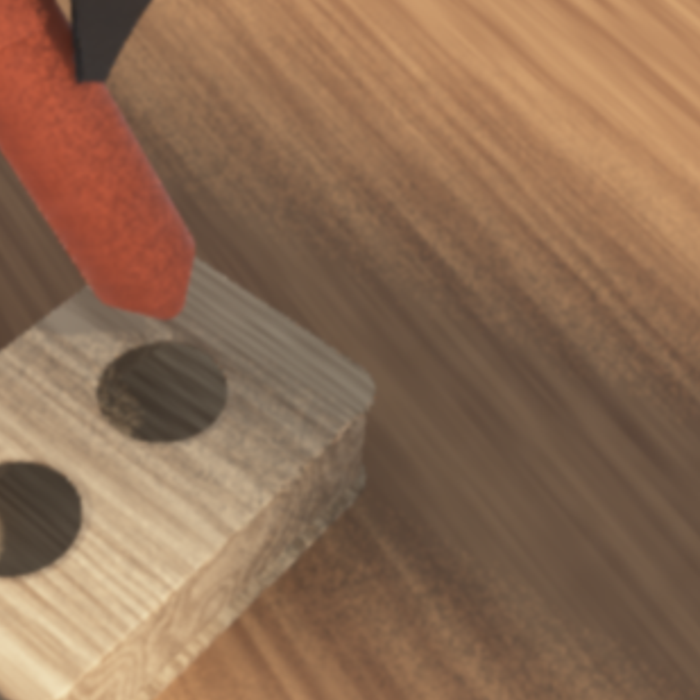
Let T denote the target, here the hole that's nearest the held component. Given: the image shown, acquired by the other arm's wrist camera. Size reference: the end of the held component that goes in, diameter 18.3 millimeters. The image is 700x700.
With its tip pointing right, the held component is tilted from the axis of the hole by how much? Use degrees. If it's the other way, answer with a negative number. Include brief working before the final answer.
Tip at [169, 307]
50 mm back along its center line: [38, 93]
If it were straight, that would be at [163, 77]
The difference has a component of 126.2 px left
At about 6.84 px/mm, that's 126.2 / 6.84 = 18.5 mm
Its top leans asin(18.5 / 50) = 22° that way, so its tip points right
Answer: 22

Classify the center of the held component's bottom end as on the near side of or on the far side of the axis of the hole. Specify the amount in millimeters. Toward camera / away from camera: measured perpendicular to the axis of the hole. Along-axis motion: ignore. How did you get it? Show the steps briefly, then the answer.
Tip at [169, 307], hole at [162, 387]
Gap along the axis ≈ 9.2 mm
Pushed straight in, it lands at [170, 342]
Its miss has a component of 44.1 px to the far side
Scale that way ≈ 4.58 px/mm
Offset = 44.1 / 4.58 = 9.6 mm
Answer: 9.6 mm to the far side

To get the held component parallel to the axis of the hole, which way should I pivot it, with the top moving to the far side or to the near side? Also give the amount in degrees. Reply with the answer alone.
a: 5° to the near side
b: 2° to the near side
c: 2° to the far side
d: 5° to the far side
b

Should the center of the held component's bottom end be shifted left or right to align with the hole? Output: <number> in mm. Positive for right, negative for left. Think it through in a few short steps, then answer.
Tip at [169, 307], hole at [162, 387]
Gap along the axis ≈ 9.2 mm
Pushed straight in, it lands at [170, 342]
Its miss has a component of 9.0 px right
Scale that way ≈ 5.93 px/mm
Offset = 9.0 / 5.93 = 1.5 mm
Answer: -1.5
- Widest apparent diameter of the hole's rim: 132 px
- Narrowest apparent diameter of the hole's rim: 103 px
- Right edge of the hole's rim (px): [228, 385]
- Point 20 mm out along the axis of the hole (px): [159, 307]
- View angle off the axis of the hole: 39°
